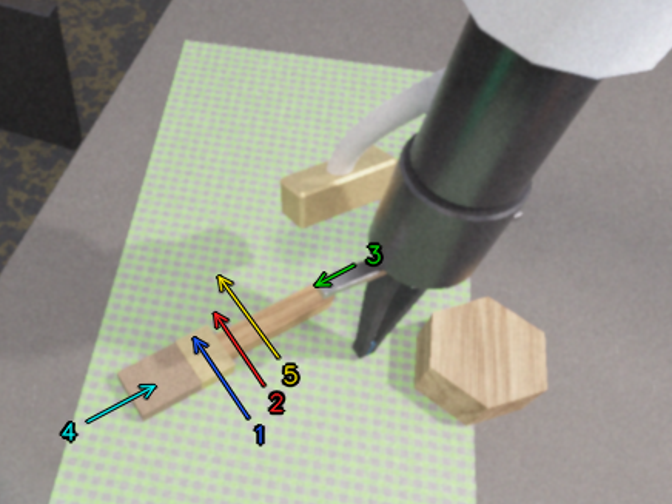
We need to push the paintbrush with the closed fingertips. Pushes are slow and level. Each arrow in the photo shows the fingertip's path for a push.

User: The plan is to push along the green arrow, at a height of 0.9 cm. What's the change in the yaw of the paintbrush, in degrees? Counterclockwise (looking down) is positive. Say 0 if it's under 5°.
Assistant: 0
